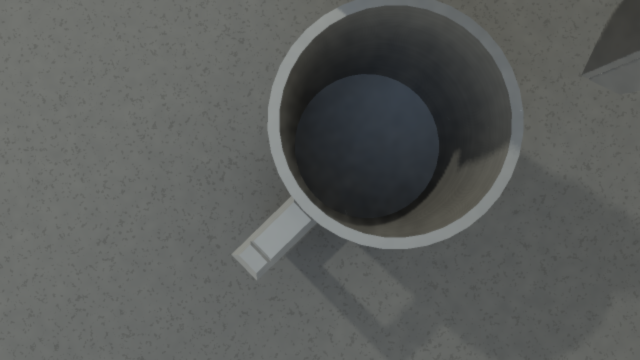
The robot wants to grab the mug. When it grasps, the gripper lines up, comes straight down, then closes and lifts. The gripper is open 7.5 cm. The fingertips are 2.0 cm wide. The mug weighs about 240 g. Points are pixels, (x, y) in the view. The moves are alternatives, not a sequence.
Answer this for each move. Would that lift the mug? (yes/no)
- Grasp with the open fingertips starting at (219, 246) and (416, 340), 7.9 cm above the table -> yes
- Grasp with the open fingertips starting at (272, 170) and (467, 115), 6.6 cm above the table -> no
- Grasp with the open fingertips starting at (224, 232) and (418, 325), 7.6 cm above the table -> yes
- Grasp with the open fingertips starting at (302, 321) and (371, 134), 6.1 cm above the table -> yes
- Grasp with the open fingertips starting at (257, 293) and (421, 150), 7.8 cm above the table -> yes
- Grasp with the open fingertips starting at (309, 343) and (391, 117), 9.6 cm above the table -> yes
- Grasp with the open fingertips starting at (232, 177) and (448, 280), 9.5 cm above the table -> no
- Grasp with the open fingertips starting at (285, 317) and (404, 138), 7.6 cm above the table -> yes
